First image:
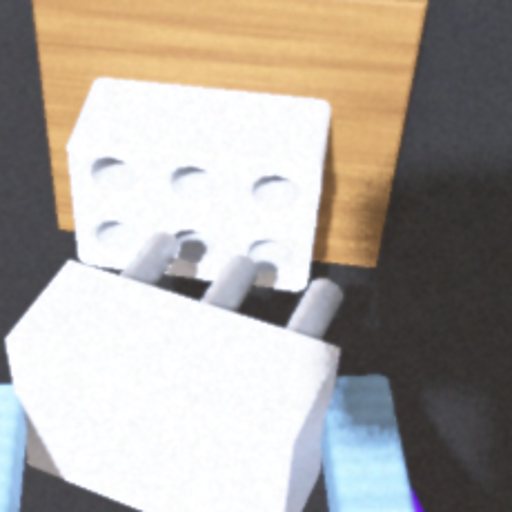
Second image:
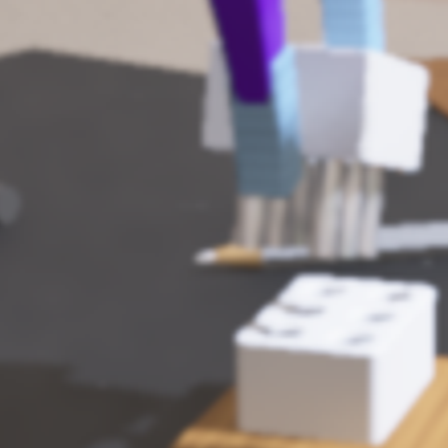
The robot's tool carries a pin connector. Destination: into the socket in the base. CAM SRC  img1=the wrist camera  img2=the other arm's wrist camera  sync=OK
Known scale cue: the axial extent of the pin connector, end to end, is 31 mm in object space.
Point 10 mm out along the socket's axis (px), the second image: [337, 255]
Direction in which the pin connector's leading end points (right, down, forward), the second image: [-0.09, 0.98, 0.18]
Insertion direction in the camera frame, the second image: [0.00, 0.91, 0.41]
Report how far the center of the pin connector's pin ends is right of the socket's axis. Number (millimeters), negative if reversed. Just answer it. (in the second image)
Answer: -5.0
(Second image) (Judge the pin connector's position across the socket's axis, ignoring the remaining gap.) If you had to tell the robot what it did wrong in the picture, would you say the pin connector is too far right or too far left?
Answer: I'd say it's too far left.
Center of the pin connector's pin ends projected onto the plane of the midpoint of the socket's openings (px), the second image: [307, 328]
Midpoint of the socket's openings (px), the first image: [191, 219]
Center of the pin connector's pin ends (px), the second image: [306, 251]
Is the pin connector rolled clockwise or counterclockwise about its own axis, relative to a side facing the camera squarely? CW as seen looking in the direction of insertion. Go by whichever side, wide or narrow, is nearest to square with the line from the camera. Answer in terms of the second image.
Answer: Clockwise
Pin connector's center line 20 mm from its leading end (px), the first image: [181, 395]
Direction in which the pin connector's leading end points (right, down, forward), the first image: [0.44, -0.67, 0.59]
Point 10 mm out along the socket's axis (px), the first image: [179, 264]
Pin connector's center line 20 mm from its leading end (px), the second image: [317, 126]
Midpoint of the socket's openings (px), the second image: [337, 312]
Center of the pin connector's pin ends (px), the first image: [241, 299]
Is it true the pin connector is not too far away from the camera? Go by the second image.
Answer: Yes
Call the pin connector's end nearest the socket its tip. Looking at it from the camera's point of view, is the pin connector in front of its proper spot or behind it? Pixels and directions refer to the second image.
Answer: front
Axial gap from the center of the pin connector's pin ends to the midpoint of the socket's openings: 13.0 mm
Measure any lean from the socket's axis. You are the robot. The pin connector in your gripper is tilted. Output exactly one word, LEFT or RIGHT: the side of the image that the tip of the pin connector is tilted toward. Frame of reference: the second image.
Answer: LEFT
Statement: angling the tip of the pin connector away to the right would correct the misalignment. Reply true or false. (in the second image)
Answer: true
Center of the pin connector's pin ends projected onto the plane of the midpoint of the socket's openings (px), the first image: [254, 238]
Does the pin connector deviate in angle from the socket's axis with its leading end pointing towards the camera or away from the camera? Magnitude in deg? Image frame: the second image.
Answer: 13.8° towards
